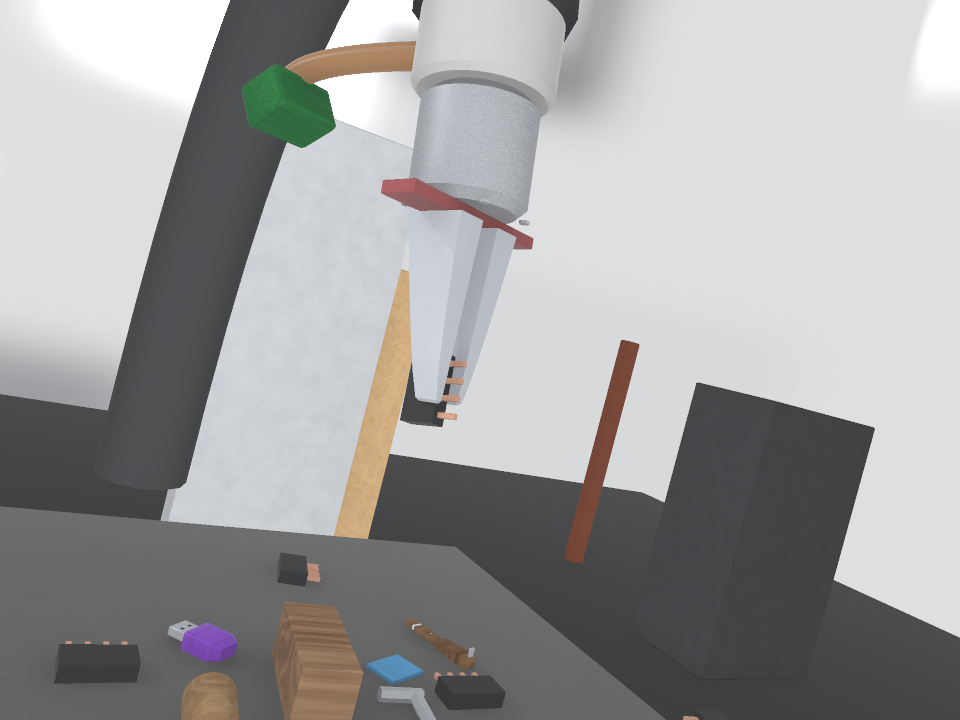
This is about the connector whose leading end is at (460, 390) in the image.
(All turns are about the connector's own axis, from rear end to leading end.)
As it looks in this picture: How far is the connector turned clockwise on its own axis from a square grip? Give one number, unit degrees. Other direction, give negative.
10
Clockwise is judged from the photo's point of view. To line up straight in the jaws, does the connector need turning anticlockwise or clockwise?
Anticlockwise
